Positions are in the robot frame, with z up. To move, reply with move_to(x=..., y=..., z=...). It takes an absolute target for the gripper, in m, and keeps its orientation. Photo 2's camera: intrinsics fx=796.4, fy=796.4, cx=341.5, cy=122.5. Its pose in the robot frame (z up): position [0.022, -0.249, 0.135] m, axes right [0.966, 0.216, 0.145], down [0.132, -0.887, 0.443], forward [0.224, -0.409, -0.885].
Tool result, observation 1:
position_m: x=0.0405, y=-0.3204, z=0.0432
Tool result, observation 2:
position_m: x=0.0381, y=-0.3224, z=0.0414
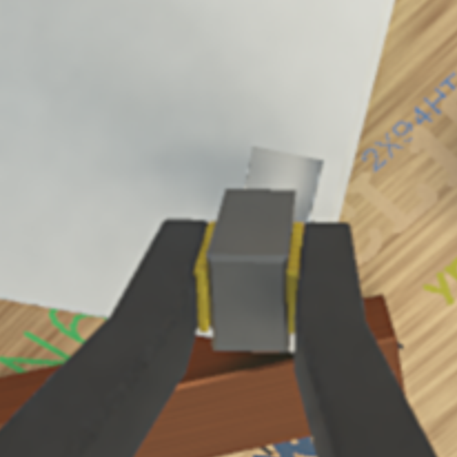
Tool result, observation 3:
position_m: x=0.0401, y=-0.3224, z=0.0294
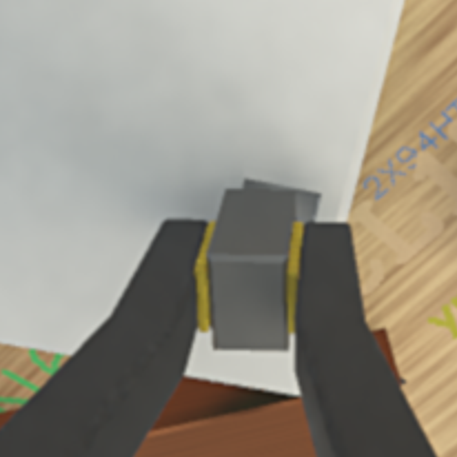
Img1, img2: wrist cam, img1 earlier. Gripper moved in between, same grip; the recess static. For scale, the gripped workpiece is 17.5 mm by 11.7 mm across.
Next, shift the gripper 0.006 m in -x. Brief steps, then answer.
Now at x=0.0401, y=-0.3224, z=0.0294
Move by x=-0.0060, y=0.0000, z=0.0000
x: 0.0401 - 0.0060 = 0.0341
y: -0.3224 + 0.0000 = -0.3224
z: 0.0294 + 0.0000 = 0.0294
So: move_to(x=0.0341, y=-0.3224, z=0.0294)
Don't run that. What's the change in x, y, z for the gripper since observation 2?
x=0.0020, y=0.0000, z=-0.0120
